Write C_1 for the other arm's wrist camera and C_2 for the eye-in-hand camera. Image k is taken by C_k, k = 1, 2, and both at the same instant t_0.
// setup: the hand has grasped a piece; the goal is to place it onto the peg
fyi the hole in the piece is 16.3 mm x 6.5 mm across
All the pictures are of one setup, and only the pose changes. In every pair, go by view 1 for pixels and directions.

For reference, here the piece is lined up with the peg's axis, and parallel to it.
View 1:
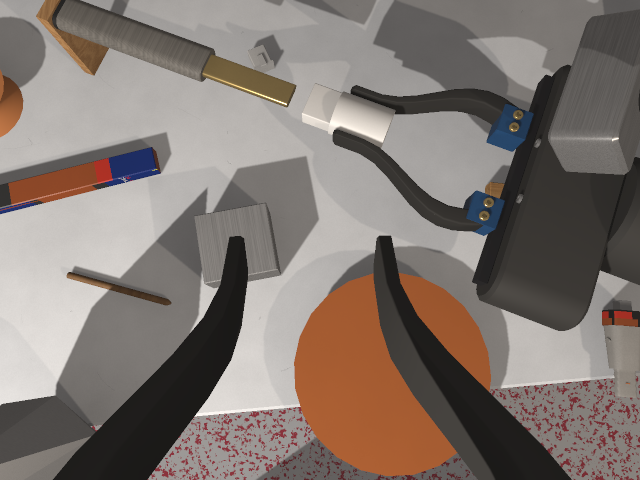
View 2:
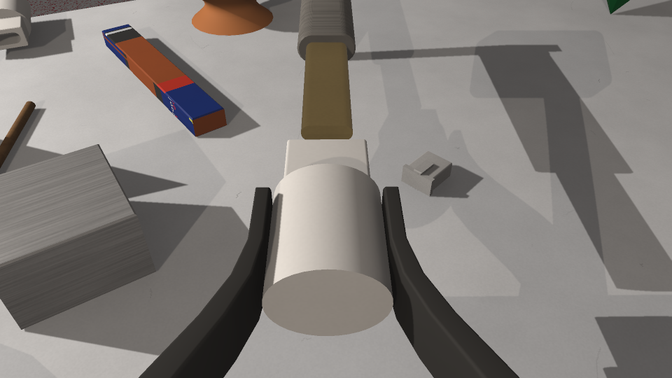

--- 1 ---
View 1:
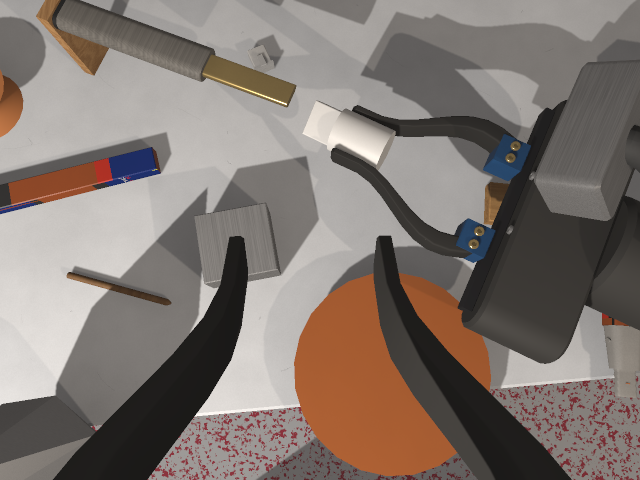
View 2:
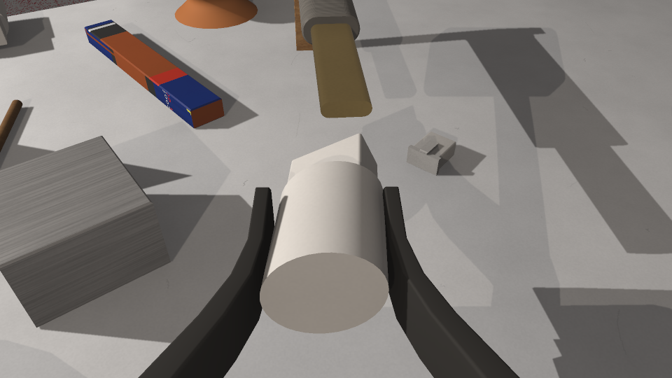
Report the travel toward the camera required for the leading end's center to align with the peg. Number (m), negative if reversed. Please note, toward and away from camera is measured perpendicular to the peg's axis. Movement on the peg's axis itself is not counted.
0.0050
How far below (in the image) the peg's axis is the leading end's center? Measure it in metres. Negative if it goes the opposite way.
0.0075
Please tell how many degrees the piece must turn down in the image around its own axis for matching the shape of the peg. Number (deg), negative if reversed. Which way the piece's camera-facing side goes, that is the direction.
-26.4
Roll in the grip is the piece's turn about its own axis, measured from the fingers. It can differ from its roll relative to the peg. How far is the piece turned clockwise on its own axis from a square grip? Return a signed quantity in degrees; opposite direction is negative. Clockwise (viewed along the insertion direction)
-26.4
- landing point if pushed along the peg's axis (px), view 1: (289, 109)
